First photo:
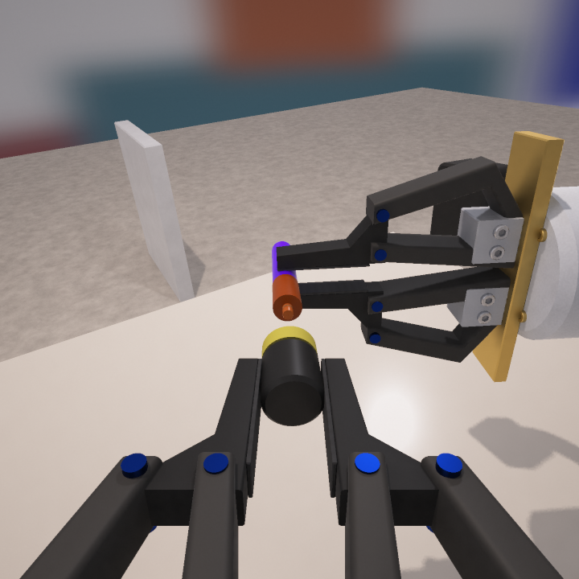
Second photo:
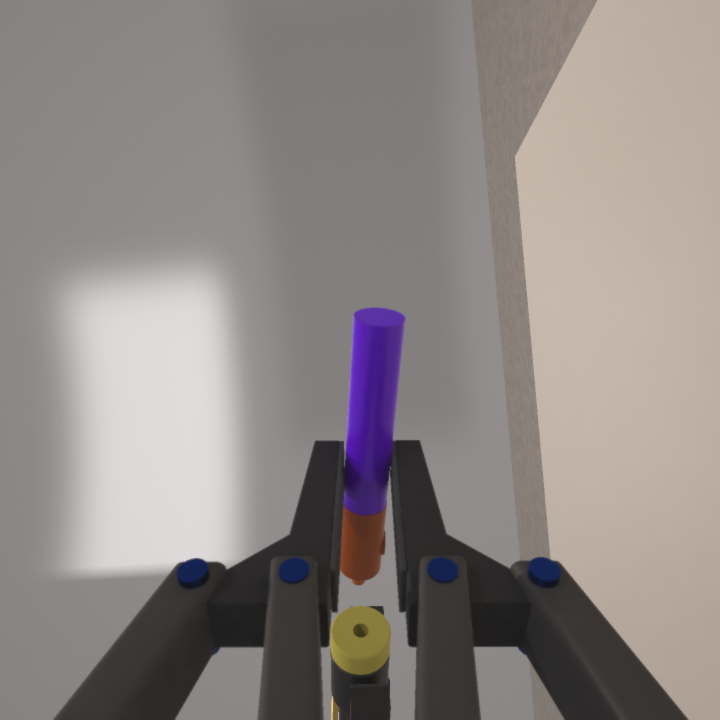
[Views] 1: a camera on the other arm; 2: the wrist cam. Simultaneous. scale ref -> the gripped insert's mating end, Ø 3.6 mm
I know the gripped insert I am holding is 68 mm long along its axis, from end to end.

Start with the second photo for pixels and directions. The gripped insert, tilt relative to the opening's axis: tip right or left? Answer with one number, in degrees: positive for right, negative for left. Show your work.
Tip at (358, 579)
50 mm back along its center line: (372, 400)
If it were straight, that would be at (362, 400)
The difference has a component of 10.4 px right
At about 4.98 px/mm, that's 10.4 / 4.98 = 2.1 mm
Its back end leans asin(2.1 / 50) = 2° that way, so its tip points left
So: -2
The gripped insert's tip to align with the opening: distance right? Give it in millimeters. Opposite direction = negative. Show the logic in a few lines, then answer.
Tip at (358, 579), opening at (360, 630)
Gap along the axis ≈ 18.6 mm
Pushed straight in, it lands at (357, 632)
Its miss has a component of 3.5 px left
Scale that way ≈ 3.89 px/mm
Offset = 3.5 / 3.89 = 0.9 mm
So: 0.9
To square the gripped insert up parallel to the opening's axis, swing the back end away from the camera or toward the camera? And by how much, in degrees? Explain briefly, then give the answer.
If it were straight, the gripped insert would be seen about 42° from end-on
It's seen about 42° from end-on
Its back end leans 42 - 42 = 0°
So: 0°
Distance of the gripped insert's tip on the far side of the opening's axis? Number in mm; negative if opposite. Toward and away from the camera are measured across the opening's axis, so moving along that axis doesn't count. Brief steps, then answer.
The second photo: tip at (358, 579), opening at (360, 630)
The first photo: tip at (288, 314), opening at (289, 348)
Let g be the gap along the axis, d the offset away from the second photo's camera, and s the offset to the right in the second photo
s ≈ -0.9 mm
In the second photo it looks 10.9 mm out along the axis: 0.61 g + 0.79 d = 10.9
In the first photo it looks 0.6 mm across the axis (right is positive): -1.0 d - 0.02 s = 0.6
Solving: g = 18.6 mm, d = -0.6 mm
So: -0.6
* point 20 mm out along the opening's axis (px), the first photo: (286, 315)
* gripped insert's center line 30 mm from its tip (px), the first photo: (284, 280)
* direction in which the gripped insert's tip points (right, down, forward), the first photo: [0.05, 0.39, -0.92]
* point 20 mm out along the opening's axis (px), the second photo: (362, 573)
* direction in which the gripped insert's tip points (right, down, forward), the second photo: [-0.06, 0.90, 0.43]
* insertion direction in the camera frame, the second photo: [-0.02, 0.90, 0.44]
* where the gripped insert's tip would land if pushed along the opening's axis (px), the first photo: (290, 345)
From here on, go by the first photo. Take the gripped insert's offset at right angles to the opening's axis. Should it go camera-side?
No.
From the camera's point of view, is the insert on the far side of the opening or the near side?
The near side
